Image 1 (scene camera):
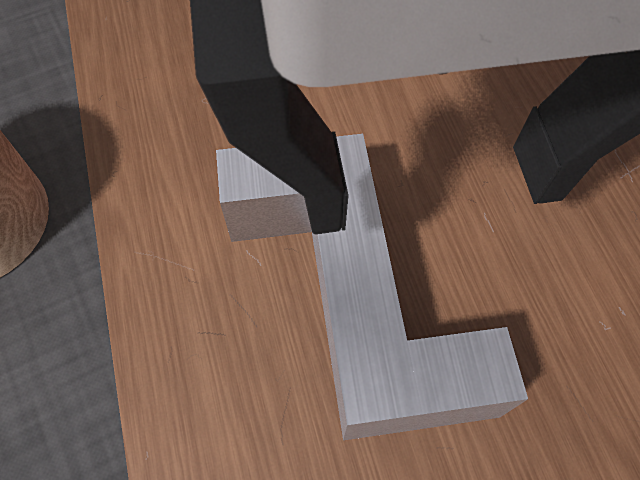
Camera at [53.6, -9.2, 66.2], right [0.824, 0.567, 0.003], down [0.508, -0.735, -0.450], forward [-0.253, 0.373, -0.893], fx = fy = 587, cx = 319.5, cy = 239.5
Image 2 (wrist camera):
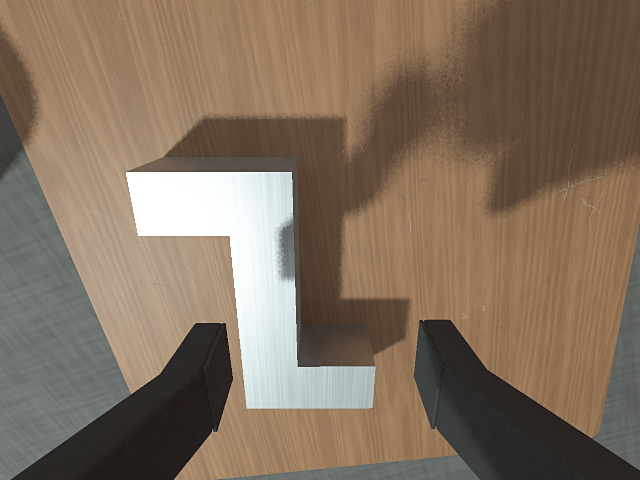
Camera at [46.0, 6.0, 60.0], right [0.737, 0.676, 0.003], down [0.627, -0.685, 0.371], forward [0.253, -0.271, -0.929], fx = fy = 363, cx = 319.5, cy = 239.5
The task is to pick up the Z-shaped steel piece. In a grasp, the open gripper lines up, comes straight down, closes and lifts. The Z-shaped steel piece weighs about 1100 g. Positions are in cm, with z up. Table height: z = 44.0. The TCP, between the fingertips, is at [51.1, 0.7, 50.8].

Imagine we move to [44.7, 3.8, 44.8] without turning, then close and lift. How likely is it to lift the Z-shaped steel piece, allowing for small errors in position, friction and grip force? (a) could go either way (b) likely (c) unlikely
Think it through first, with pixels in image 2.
Open fingertips: [182, 116] and [329, 114]
Their height above the table: 0.8 cm
Way in: clear.
Between the pads: nothing. They close 0.6 cm to the side of it.
Answer: c

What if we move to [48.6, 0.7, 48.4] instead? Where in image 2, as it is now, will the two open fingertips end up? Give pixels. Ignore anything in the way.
[188, 268] and [352, 266]

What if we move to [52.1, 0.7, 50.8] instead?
[255, 369] and [437, 366]

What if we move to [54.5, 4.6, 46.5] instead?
[377, 271] and [516, 269]

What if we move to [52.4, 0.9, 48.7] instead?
[275, 330] and [432, 328]

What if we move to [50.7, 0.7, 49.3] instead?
[229, 316] and [397, 314]

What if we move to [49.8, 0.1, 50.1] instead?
[192, 326] and [371, 323]

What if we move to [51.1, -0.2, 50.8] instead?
[214, 367] and [396, 364]
